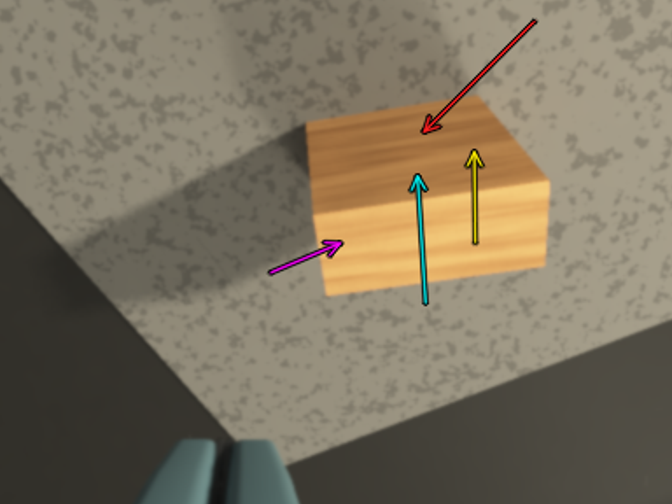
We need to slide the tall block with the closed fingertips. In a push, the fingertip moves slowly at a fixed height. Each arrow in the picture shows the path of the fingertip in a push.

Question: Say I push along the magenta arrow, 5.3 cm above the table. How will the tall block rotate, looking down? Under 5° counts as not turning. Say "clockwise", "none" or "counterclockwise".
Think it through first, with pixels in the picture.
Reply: The push goes from (270, 272) to (339, 243).
In the picture, it goes mostly right.
The center of mass is at (410, 185). Projected to the push's height, it's at (419, 209).
The push's line passes through the center of mass.
Pushing right, through the center of mass, slides it with almost no turn.
Answer: none
